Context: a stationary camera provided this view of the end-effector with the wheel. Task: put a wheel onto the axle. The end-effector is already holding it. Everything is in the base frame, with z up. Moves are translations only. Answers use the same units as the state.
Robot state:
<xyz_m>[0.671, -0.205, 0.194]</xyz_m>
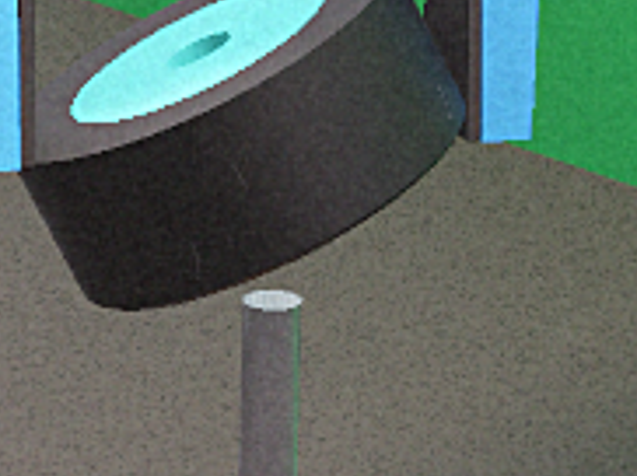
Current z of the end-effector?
0.194
